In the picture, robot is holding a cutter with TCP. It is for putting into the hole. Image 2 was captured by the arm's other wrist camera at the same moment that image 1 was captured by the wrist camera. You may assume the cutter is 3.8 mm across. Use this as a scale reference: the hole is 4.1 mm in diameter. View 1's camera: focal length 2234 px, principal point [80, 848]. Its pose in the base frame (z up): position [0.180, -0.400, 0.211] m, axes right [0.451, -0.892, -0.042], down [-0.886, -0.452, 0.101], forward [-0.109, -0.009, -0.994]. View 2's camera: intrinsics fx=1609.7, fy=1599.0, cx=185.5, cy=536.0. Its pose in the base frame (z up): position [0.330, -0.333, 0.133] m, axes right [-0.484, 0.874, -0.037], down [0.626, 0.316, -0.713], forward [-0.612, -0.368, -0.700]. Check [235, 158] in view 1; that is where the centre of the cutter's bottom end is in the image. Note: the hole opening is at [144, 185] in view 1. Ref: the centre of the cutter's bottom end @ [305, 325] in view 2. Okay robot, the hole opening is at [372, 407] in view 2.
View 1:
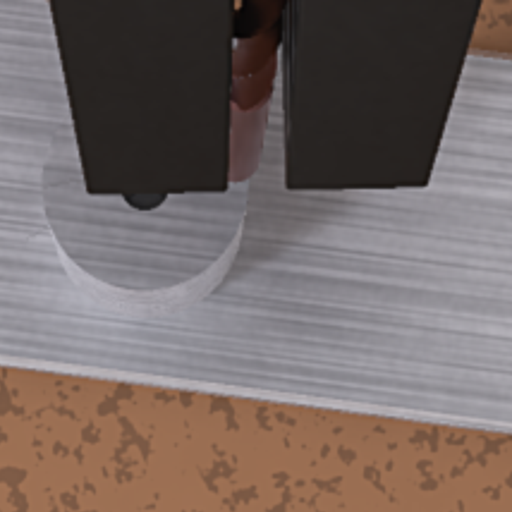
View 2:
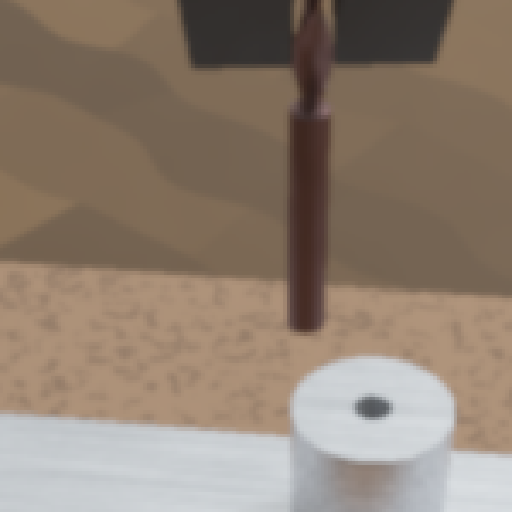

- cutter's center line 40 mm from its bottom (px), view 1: [253, 17]
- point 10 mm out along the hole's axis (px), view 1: [143, 159]
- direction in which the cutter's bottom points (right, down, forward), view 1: [0.04, -0.10, 0.99]
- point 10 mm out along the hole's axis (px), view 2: [377, 330]
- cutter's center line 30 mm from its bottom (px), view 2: [311, 46]
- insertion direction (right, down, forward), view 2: [0.04, 0.71, 0.70]
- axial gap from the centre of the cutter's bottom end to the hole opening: 11 mm
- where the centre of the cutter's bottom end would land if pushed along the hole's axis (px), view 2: [304, 407]
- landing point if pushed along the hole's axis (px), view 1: [231, 185]
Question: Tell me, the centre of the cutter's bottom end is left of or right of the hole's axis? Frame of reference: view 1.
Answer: right
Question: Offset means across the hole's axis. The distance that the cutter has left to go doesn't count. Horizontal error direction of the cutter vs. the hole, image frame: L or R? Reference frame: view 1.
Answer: R
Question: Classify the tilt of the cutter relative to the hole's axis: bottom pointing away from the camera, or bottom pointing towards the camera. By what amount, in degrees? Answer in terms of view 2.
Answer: 0.0°
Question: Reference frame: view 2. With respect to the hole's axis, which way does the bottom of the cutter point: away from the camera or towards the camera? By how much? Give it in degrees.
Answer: 0.0°
